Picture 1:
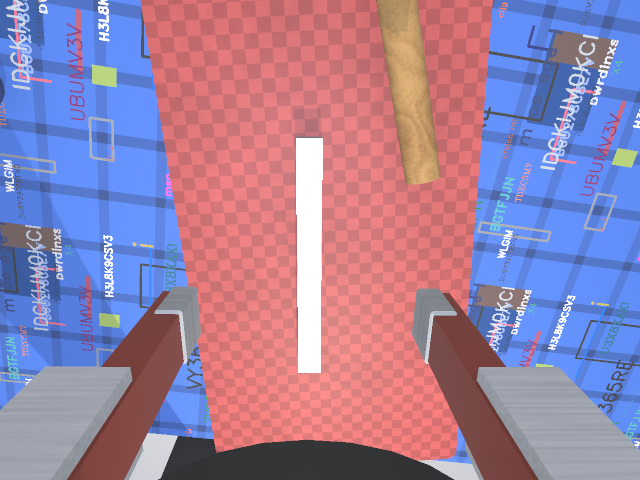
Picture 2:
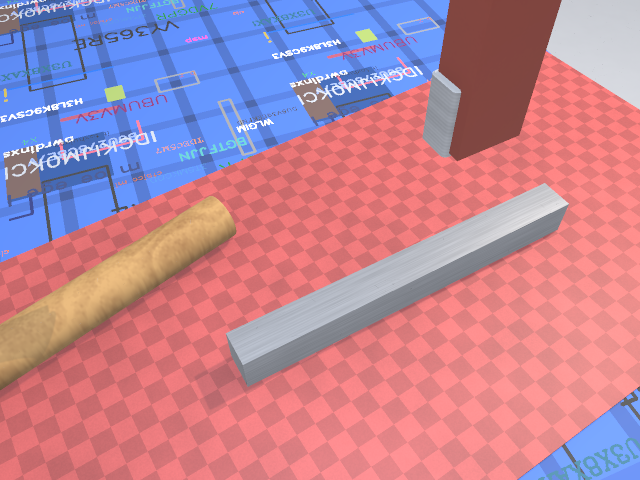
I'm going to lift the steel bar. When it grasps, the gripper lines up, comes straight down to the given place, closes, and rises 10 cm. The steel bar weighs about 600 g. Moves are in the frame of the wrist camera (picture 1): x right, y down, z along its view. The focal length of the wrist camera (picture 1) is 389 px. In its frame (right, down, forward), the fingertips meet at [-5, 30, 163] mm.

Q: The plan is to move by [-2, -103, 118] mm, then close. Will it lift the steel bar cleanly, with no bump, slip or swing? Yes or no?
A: No

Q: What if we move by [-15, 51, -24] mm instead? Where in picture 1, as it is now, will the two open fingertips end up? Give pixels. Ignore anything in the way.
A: [136, 469] and [388, 467]
